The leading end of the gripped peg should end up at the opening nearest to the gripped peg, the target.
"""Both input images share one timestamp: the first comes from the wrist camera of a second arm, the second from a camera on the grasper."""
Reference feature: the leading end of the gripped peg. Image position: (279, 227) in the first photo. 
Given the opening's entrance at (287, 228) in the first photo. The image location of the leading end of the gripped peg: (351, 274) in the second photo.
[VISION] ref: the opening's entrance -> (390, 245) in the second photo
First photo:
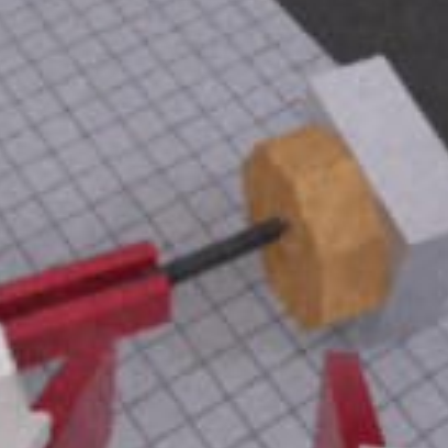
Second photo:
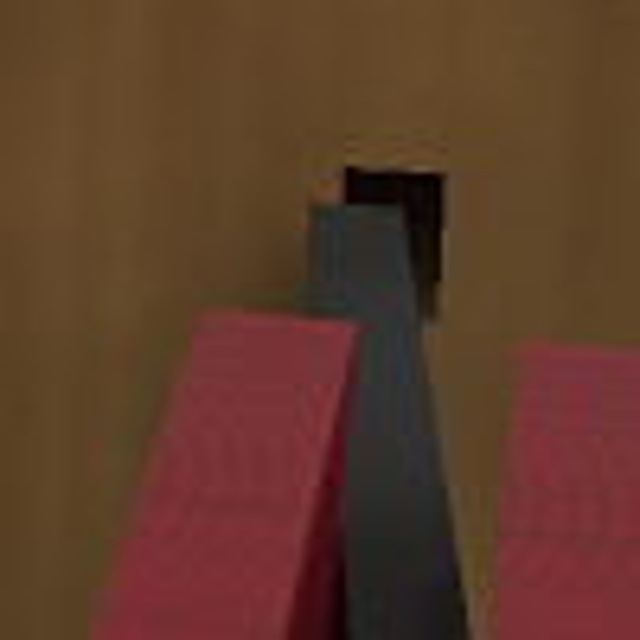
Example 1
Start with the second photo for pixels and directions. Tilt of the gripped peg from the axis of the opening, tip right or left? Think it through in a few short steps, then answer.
Tip at (351, 274)
30 mm back along its center line: (375, 488)
If it were straight, that would be at (314, 476)
The difference has a component of 61.9 px right
At about 23.1 px/mm, that's 61.9 / 23.1 = 2.7 mm
Its rear end leans asin(2.7 / 30) = 5° that way, so its tip points left
Answer: left
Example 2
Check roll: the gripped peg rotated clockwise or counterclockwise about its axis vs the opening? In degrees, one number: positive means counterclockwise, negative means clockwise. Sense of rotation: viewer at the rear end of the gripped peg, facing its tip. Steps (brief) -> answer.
Across its tip, its midline runs from (306, 271) to (396, 277)
Matched to the opening, that would run from (306, 272) to (396, 275)
So it's rolled about 2° clockwise
Answer: -2
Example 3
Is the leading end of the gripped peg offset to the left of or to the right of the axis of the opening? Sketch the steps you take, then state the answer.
Tip at (351, 274), opening at (390, 245)
Gap along the axis ≈ 2.0 mm
Pushed straight in, it lands at (353, 262)
Its miss has a component of 33.7 px left
Scale that way ≈ 19.7 px/mm
Offset = 33.7 / 19.7 = 1.7 mm
Answer: left
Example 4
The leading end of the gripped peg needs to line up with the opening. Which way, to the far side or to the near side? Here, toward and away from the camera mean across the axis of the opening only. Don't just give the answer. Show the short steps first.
The second photo: tip at (351, 274), opening at (390, 245)
The first photo: tip at (279, 227), opening at (287, 228)
Let g be the gap along the axis, d the offset away from the second photo's camera, and s the offset to the right in the second photo
s ≈ -1.7 mm
In the second photo it looks 1.7 mm out along the axis: 0.29 g + 0.96 d + 0.01 s = 1.7
In the first photo it looks 2.4 mm out along the axis: 0.95 g + 0.28 d - 0.12 s = 2.4
Solving: g = 2.0 mm, d = 1.2 mm
Answer: near side
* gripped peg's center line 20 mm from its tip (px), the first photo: (223, 251)
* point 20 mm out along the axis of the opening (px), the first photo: (229, 247)
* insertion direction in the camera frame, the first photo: [0.93, -0.32, 0.19]
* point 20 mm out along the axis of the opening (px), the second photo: (371, 369)
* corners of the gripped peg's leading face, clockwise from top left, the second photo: (312, 202), (402, 208), (390, 345), (300, 339)
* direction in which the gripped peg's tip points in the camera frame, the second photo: [-0.03, -0.27, 0.96]
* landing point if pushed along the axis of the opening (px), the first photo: (284, 225)
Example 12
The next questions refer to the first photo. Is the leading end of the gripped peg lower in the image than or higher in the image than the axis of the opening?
higher
